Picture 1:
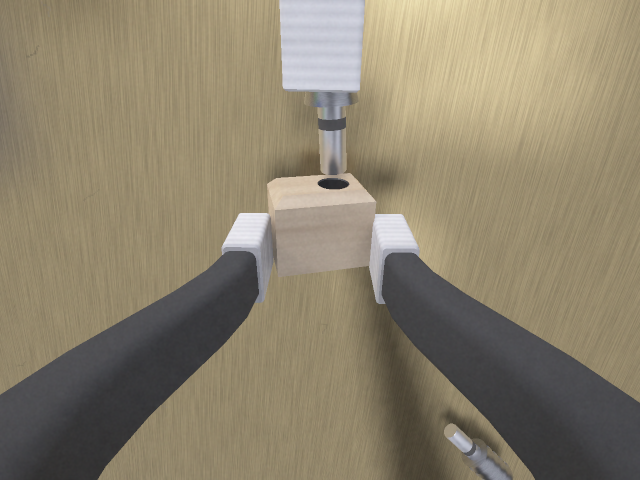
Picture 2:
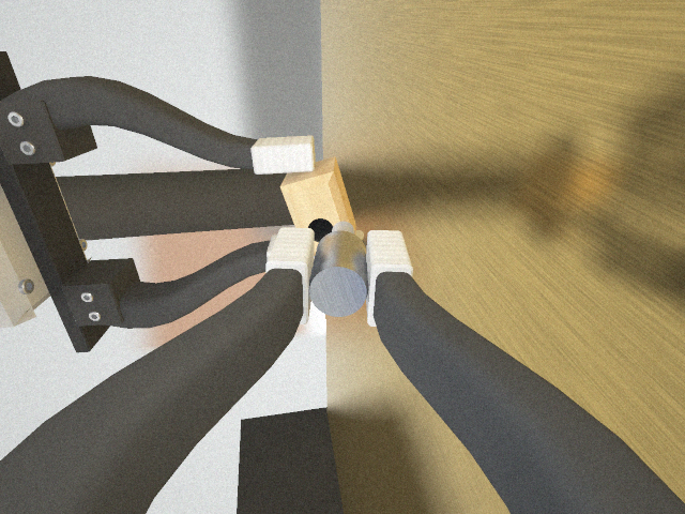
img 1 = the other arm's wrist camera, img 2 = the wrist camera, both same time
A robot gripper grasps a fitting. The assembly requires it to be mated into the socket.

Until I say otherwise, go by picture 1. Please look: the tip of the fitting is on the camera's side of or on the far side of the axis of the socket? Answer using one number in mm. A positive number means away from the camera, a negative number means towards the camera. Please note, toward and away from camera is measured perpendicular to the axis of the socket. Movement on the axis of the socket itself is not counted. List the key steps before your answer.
Picture 1: leading end at (333, 170), socket at (333, 183)
Picture 2: leading end at (343, 231), socket at (320, 230)
Let g be the gap along the axis, d the offset away from picture 1's camera, and s the offset to the right in picture 1
s ≈ -0.1 mm
In picture 1 it looks 3.5 mm out along the axis: 0.93 g + 0.36 d = 3.5
In picture 2 it looks 7.0 mm across the axis (right is positive): 0.98 d + 0.18 s = 7.0
Solving: g = 1.0 mm, d = 7.2 mm
Answer: 7.2
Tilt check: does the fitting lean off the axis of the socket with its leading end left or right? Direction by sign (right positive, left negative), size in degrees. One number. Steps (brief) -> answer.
Leading end at (333, 170)
10 mm back along its center line: (332, 133)
If it were straight, that would be at (334, 133)
The difference has a component of 2.4 px left
At about 3.85 px/mm, that's 2.4 / 3.85 = 0.6 mm
Its rear end leans asin(0.6 / 10) = 3° that way, so its leading end points right
Answer: 3
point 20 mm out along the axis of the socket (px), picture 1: (336, 101)
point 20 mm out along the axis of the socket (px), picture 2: (316, 260)
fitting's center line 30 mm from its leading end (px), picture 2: (339, 274)
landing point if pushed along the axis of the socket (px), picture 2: (343, 230)
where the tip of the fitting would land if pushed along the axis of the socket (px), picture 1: (333, 174)
